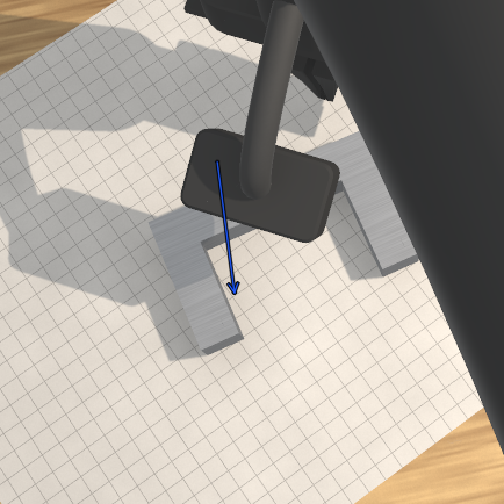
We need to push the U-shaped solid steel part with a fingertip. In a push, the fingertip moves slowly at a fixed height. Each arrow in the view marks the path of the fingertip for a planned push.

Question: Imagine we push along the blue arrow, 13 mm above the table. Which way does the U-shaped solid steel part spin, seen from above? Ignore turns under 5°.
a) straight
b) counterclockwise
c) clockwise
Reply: b
